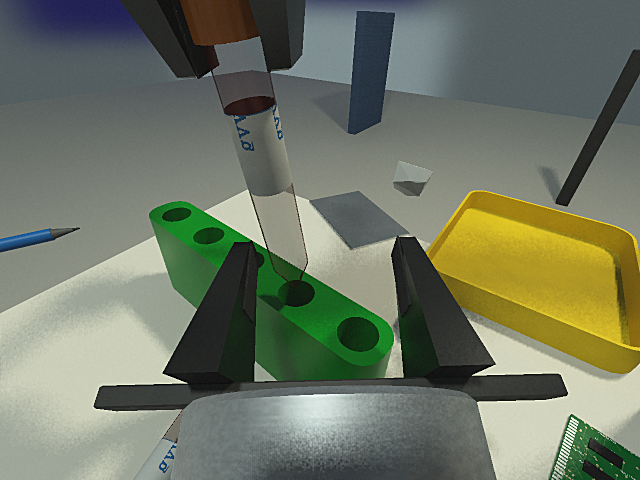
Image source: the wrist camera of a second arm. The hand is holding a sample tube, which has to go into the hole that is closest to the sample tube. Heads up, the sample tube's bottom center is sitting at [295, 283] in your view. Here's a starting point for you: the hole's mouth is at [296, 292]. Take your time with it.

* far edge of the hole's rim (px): [295, 280]
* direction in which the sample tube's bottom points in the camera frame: [0.11, 0.75, 0.66]
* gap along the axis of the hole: 9.6 mm
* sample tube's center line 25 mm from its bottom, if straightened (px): [294, 241]
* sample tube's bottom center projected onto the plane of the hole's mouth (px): [296, 297]

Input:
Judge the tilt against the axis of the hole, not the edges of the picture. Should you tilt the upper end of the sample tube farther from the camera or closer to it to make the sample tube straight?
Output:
farther

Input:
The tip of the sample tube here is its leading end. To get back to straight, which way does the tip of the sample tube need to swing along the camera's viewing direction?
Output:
Toward the camera

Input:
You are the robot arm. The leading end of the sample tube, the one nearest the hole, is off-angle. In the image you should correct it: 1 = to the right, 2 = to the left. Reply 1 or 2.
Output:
2

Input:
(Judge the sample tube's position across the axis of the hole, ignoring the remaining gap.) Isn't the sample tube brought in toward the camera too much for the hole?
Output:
Yes

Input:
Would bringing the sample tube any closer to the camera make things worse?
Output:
Yes
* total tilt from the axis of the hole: 10 degrees
